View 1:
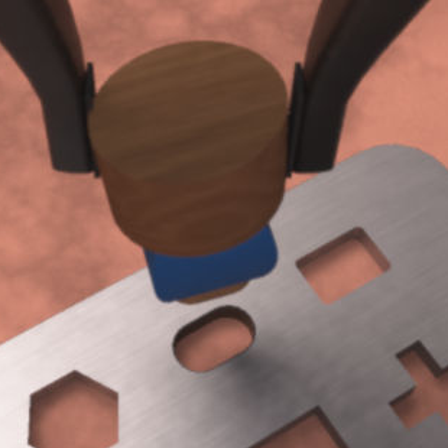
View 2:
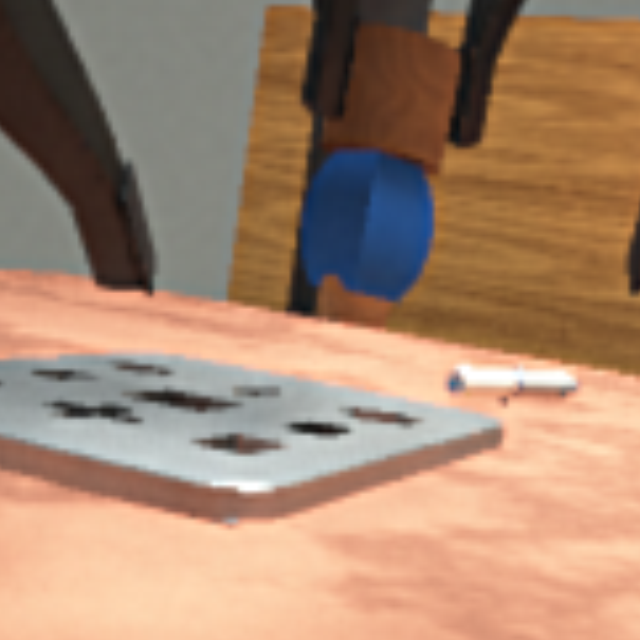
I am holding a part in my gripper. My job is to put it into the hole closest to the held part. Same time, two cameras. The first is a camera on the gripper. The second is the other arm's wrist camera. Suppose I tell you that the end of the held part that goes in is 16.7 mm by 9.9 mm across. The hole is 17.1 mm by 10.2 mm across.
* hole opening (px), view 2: (318, 428)
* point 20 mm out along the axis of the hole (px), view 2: (332, 330)
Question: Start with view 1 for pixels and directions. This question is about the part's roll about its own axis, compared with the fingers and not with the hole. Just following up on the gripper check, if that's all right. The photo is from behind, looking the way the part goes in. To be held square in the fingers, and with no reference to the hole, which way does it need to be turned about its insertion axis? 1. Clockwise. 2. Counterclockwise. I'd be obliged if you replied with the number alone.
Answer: 1
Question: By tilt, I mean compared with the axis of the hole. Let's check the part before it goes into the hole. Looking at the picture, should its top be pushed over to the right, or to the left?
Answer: Right
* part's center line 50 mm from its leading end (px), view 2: (395, 80)
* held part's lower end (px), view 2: (349, 324)
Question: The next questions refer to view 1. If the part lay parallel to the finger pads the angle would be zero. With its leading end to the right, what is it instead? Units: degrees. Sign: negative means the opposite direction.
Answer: 4
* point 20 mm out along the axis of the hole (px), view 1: (219, 294)
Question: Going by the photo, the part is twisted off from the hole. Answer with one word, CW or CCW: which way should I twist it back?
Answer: CCW
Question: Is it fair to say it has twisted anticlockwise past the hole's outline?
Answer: No
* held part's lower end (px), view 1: (208, 276)
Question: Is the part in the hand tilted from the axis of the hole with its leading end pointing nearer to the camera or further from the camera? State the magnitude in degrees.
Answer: further, 4 deg
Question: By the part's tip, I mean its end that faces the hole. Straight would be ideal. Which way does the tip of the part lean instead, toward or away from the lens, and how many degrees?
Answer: Away from the lens, 4°
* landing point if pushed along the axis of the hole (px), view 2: (334, 431)
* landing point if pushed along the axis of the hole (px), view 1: (203, 324)
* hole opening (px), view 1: (214, 338)
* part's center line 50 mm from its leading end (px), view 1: (191, 136)
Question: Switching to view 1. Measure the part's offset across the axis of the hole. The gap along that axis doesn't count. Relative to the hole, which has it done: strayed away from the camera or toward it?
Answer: away
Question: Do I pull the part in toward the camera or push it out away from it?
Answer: Pull it in toward the camera, 2.6 mm.
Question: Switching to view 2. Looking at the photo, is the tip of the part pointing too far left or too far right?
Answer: It's pointing too far left.
